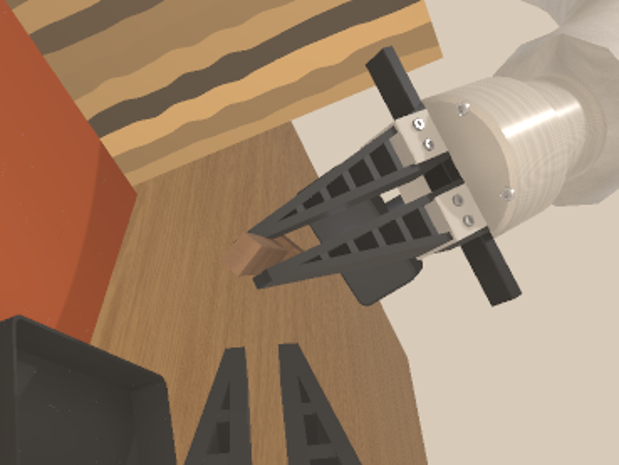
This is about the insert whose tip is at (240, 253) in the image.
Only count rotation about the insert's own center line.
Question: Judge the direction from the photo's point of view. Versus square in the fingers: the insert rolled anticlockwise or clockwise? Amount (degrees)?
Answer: 24 degrees anticlockwise
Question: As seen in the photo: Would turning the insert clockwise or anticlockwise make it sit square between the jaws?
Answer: clockwise
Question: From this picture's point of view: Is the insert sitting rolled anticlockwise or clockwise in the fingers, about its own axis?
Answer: anticlockwise
